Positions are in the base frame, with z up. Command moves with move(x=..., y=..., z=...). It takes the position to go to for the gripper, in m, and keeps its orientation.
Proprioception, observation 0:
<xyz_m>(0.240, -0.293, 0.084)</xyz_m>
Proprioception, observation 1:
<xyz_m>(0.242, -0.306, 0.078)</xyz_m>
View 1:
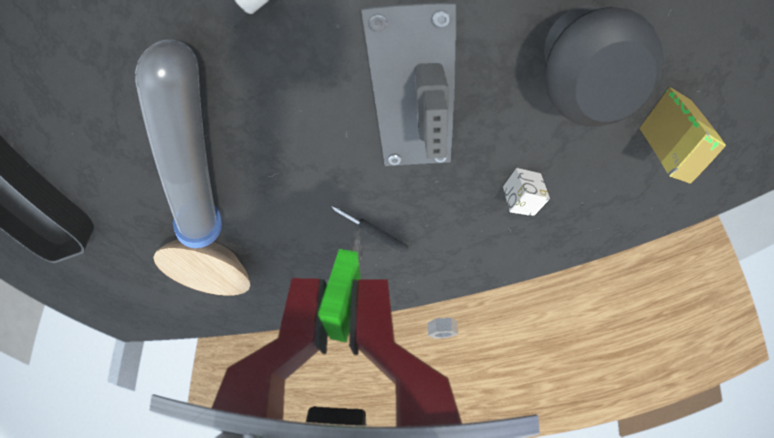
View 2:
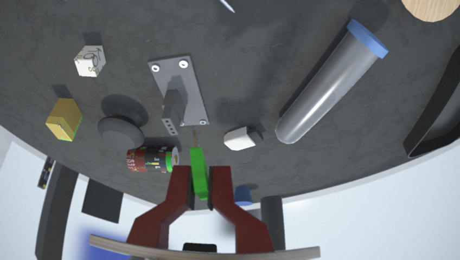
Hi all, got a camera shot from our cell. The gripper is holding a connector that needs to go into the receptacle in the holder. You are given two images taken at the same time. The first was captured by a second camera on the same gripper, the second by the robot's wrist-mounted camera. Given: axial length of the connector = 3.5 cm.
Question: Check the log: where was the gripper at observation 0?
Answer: (0.240, -0.293, 0.084)

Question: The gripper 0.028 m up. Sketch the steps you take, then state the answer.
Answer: Now at (0.242, -0.306, 0.078)
Move by (0.000, 0.000, 0.028)
x: 0.242 + 0.000 = 0.242
y: -0.306 + 0.000 = -0.306
z: 0.078 + 0.028 = 0.106
So: move(x=0.242, y=-0.306, z=0.106)
